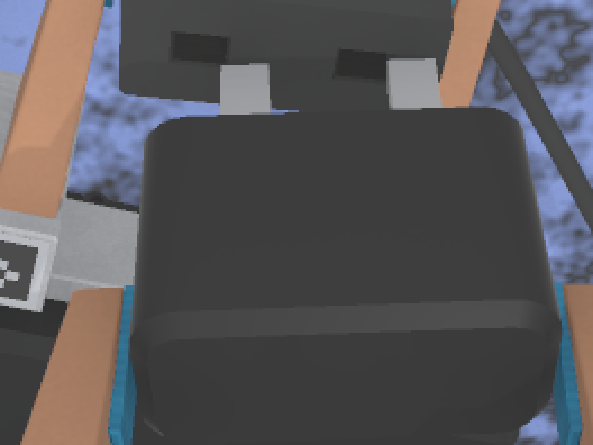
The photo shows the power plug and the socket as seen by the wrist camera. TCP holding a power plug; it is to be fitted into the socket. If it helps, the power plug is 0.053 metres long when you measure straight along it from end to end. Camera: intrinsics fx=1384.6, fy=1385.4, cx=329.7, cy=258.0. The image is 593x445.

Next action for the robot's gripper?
Swing the power plug's back end 2 degrees to the left and 3 degrees further from the camera, pivoting on its tip. Roll it 8 degrees clockwise, as seen from its back end. Move the power plug 6.1 mm to the left and 0.9 mm nearer to the camera. Then slide it straight in.

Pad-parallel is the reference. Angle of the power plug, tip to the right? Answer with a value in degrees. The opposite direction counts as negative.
-2

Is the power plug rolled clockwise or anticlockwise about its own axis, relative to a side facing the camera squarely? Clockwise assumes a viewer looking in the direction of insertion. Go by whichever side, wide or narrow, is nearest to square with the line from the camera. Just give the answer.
clockwise

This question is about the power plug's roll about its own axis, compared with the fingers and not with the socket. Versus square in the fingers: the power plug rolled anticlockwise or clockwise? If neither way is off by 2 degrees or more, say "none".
none

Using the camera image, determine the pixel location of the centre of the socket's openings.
(282, 58)

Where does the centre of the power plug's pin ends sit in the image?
(328, 71)

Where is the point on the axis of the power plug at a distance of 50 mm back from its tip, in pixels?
(345, 366)

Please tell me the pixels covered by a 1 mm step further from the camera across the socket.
5.6

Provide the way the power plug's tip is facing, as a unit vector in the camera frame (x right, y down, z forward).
[-0.04, -0.73, 0.68]

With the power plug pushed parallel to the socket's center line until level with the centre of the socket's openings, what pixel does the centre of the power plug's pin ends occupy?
(328, 64)
